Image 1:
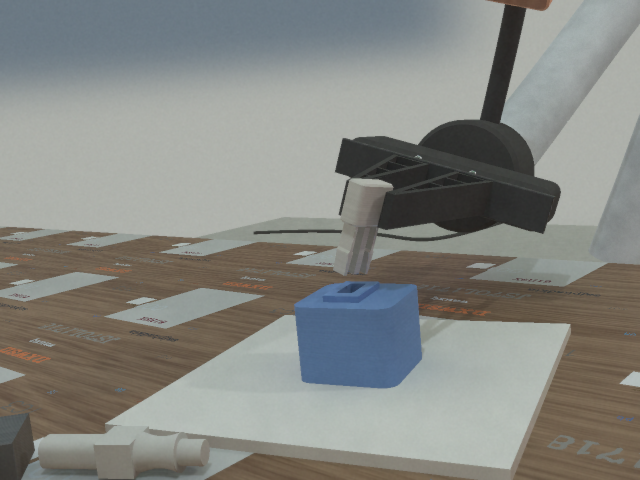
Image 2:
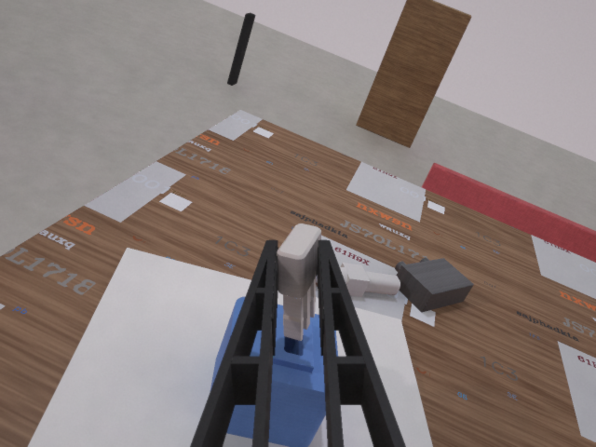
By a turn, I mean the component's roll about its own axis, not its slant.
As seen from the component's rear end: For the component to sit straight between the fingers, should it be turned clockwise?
no

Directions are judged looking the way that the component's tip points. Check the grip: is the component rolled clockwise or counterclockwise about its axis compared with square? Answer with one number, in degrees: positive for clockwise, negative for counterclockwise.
21
